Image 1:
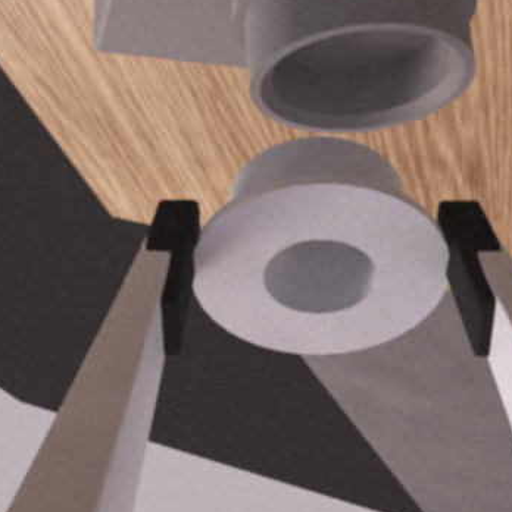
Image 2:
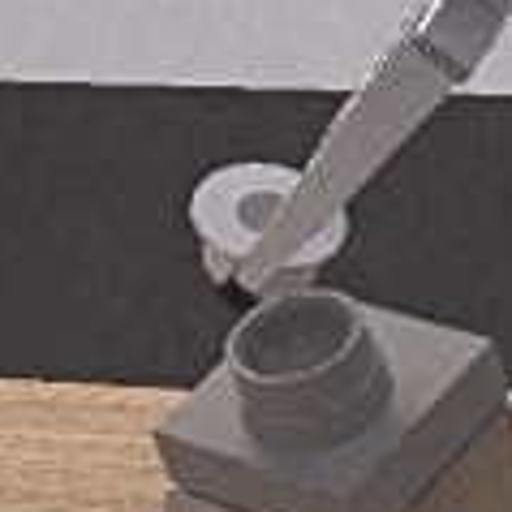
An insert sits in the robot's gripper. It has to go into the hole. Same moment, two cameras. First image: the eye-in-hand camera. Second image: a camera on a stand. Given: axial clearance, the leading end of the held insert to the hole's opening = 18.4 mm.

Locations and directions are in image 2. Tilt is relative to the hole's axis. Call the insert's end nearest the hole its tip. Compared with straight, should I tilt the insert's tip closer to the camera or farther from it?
Closer to the camera.
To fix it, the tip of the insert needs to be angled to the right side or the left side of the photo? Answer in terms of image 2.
It needs to be angled to the right side.
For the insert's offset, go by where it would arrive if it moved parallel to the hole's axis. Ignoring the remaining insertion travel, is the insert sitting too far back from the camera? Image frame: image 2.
Yes.
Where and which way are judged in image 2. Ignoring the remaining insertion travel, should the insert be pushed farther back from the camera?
No.
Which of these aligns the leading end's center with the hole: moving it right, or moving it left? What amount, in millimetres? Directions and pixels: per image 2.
2.1 mm right
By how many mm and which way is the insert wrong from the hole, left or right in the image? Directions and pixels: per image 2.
2.1 mm left
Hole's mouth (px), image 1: (361, 85)
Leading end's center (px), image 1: (317, 204)
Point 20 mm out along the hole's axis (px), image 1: (373, 193)
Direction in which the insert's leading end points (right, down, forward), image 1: [0.01, -0.72, 0.69]
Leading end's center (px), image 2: (259, 261)
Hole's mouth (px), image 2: (294, 335)
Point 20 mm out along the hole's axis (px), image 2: (273, 277)
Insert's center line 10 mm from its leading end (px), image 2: (265, 233)
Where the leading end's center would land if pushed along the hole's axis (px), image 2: (278, 313)
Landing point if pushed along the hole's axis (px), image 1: (308, 109)
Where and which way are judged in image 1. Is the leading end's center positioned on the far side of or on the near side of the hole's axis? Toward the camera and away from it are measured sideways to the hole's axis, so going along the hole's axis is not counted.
Far side
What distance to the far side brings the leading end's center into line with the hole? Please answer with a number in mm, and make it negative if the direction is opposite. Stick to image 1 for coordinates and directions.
-7.2
